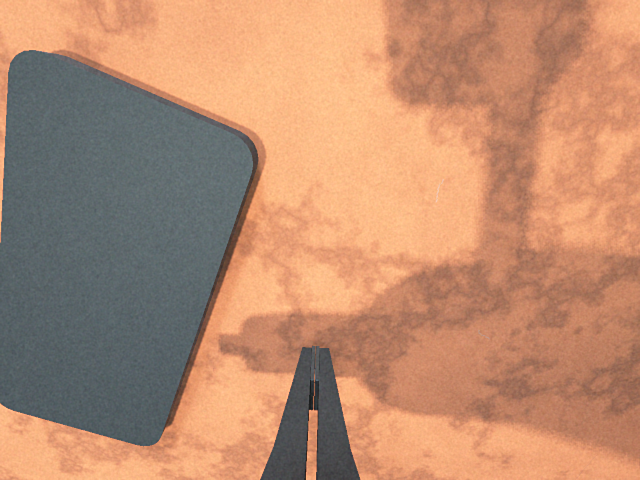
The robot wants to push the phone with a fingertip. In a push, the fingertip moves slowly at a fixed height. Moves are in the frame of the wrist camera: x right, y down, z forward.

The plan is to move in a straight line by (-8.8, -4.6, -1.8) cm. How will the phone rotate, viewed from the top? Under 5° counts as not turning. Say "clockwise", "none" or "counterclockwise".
counterclockwise

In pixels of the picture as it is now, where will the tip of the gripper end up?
(76, 252)

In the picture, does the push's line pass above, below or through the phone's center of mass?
Above it
